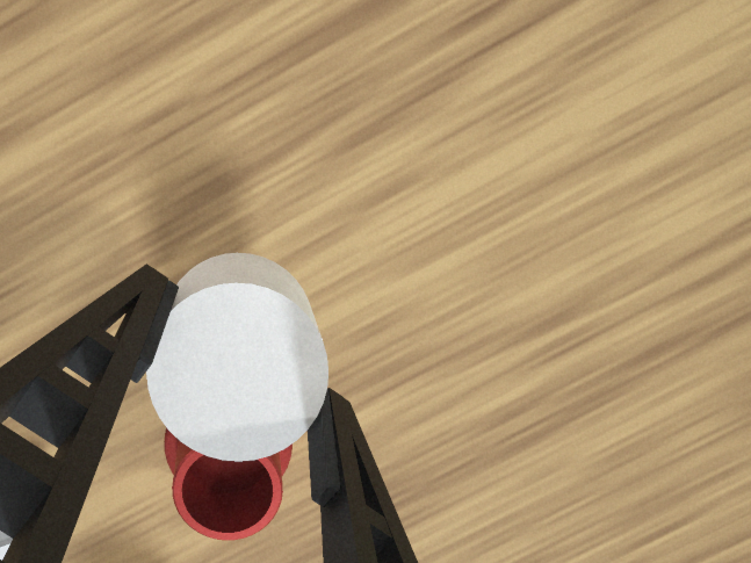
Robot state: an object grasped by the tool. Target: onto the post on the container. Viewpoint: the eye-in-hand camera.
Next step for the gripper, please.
Swing the object's tail end 5° further from the camera, pivoting on its leading end. Move the object 2.1 mm to the left and 47.1 mm further from the camera. Then guide it straight on.

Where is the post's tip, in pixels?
(227, 491)

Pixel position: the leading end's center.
(238, 326)

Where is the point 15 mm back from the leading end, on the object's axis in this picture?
(237, 353)

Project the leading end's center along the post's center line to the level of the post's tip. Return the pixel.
(237, 297)

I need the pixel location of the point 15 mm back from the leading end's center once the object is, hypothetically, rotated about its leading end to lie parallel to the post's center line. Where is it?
(238, 359)

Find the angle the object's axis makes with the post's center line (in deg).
5
